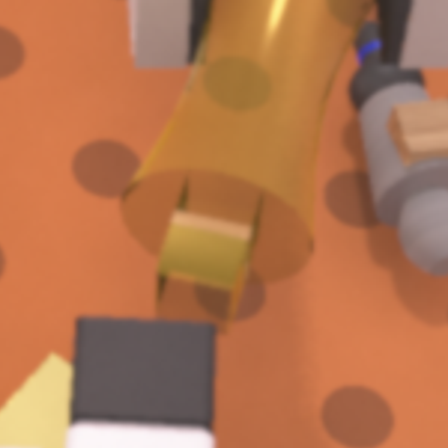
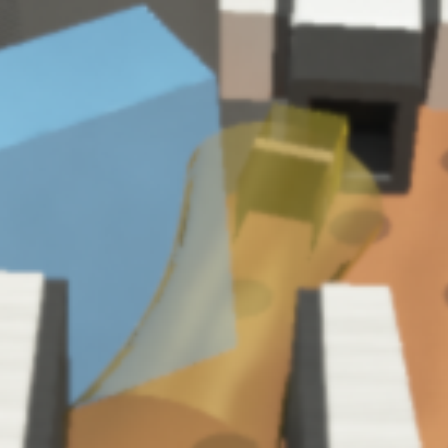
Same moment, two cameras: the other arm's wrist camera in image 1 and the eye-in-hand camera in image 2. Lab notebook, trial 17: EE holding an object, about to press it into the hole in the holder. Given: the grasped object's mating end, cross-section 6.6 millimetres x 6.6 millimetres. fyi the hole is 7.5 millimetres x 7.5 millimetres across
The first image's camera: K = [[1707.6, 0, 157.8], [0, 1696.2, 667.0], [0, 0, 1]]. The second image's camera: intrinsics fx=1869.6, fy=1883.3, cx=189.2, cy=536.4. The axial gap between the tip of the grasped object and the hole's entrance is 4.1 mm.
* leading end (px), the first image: [192, 305]
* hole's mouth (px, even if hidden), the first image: [144, 358]
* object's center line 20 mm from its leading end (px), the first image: [247, 128]
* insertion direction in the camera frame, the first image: [-0.04, 0.92, -0.39]
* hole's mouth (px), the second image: [350, 138]
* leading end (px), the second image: [308, 141]
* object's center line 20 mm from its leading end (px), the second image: [245, 283]
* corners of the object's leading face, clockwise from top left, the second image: [273, 102], [348, 116], [341, 180], [269, 165]
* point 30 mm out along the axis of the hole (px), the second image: [344, 358]
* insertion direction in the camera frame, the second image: [0.08, -0.71, 0.70]
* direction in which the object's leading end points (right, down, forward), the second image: [0.29, -0.70, 0.66]
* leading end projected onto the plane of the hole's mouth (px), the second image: [309, 115]
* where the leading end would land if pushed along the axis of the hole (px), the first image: [190, 346]

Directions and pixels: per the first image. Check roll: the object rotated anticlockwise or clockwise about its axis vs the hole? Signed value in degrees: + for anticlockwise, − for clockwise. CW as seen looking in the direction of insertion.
-1.0

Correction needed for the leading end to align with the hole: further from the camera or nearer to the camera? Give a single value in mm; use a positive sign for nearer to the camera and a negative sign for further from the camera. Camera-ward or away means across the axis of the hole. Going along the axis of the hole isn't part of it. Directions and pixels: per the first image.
-2.1

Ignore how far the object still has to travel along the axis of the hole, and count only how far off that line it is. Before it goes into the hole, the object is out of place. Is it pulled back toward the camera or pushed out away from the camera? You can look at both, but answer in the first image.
Pulled back

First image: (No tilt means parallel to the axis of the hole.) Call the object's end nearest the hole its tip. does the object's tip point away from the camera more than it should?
no

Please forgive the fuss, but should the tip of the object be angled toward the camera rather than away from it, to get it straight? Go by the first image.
No
